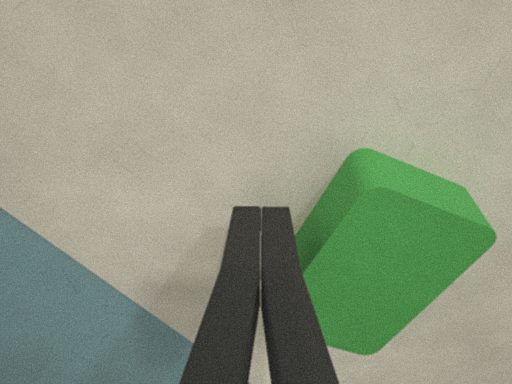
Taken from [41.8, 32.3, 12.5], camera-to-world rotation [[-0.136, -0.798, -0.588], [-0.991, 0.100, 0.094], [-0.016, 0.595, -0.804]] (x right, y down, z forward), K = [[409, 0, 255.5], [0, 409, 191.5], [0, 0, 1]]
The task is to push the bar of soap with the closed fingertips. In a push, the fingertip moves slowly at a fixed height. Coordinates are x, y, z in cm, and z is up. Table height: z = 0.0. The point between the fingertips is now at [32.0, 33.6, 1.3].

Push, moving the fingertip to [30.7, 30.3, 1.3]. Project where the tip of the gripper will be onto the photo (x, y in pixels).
[353, 244]

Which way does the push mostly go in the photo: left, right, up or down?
right

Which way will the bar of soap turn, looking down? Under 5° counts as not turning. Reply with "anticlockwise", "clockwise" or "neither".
clockwise

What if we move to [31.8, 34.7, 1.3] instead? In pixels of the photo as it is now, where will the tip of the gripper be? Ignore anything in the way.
[233, 233]

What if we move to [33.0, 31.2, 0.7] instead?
[324, 188]
